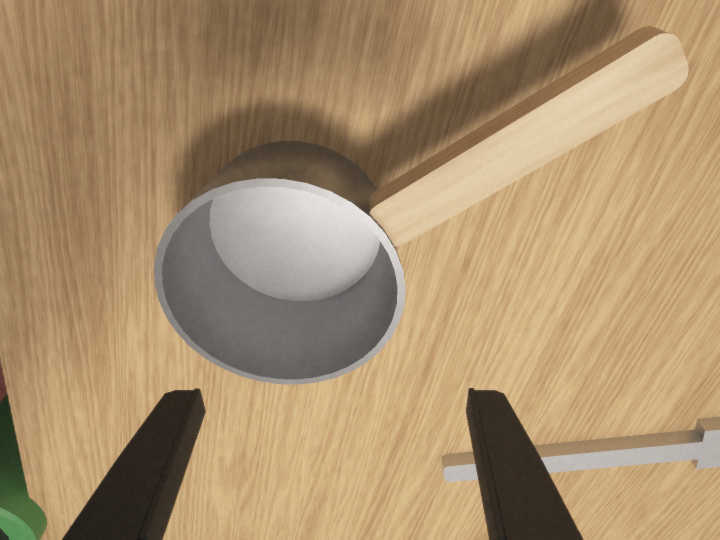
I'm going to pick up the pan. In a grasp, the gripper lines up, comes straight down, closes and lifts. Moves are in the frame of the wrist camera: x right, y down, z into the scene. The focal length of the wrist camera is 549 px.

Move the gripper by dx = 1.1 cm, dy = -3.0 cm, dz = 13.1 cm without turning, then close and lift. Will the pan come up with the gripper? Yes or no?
Yes

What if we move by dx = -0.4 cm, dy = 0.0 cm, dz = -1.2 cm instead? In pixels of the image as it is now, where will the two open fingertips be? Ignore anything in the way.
(170, 413) and (459, 413)

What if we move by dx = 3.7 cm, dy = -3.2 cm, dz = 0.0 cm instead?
(360, 259) and (626, 258)

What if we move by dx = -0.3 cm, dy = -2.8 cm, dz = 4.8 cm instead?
(236, 275) and (427, 274)

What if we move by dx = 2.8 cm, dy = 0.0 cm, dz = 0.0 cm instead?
(323, 399) and (589, 399)

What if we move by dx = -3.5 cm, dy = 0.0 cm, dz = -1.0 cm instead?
(26, 410) and (308, 410)

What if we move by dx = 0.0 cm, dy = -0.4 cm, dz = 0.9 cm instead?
(213, 374) and (459, 374)
